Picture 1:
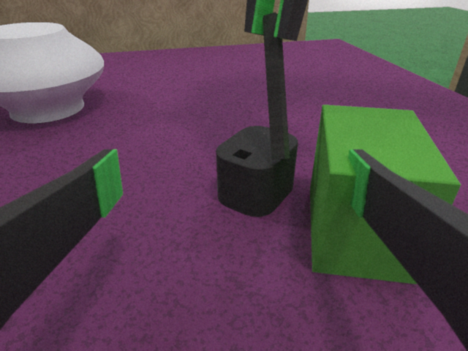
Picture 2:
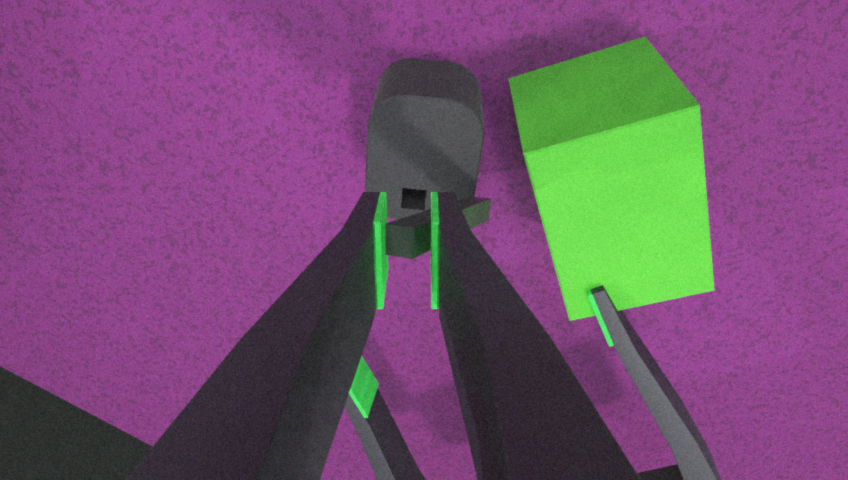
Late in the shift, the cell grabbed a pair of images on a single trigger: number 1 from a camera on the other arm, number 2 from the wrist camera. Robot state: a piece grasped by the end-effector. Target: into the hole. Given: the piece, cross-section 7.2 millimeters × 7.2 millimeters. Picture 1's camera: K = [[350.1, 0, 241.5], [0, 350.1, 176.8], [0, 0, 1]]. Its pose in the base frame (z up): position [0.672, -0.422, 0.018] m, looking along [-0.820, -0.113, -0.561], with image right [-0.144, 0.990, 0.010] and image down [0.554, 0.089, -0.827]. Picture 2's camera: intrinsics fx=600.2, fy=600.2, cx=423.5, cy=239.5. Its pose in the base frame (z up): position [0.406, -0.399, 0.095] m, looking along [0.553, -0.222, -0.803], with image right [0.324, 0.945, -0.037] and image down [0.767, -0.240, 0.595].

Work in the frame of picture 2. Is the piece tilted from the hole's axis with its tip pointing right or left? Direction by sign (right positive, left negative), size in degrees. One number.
18

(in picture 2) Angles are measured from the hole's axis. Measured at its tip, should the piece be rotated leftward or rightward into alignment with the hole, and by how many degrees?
Leftward, 18°

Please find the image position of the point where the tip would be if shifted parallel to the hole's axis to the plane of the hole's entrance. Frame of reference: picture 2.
(479,202)

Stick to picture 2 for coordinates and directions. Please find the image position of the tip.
(479,208)

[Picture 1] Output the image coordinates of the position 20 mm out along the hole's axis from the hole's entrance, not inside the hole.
(242,120)

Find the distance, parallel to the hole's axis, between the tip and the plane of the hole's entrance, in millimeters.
3.6 mm

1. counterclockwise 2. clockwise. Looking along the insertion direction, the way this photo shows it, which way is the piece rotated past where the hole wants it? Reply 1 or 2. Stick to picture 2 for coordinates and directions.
1

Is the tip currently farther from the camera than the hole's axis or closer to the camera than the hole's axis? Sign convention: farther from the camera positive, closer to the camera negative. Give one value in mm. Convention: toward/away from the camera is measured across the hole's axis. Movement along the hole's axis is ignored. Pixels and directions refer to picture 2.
0.8

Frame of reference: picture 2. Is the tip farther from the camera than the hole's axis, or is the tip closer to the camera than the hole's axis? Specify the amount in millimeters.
farther, 0.8 mm

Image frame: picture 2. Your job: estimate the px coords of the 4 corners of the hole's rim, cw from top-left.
(402,188), (426,190), (424,210), (400,208)

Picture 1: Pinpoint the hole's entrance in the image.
(242,154)

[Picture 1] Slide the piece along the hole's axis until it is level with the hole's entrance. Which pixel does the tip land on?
(280,165)

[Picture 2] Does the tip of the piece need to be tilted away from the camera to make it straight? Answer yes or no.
no

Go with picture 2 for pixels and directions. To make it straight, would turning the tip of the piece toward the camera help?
Yes

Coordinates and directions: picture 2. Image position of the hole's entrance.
(413,199)

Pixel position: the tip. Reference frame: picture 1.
(280,159)

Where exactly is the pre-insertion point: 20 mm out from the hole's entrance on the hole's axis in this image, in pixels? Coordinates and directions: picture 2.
(410,233)

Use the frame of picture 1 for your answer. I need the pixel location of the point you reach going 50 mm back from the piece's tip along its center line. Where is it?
(274,60)

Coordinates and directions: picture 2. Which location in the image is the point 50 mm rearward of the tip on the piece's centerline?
(431,228)

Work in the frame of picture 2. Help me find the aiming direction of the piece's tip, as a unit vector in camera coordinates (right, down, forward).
[0.34, -0.15, 0.93]

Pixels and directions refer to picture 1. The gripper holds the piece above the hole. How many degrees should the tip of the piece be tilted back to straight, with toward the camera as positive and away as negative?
-31°

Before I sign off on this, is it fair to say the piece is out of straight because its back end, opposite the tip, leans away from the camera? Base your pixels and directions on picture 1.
Yes

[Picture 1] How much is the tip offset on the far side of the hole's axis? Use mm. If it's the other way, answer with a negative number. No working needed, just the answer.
-9.4

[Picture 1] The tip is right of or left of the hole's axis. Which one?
right

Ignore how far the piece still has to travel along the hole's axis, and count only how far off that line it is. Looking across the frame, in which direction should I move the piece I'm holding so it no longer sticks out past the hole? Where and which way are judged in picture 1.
To the left.
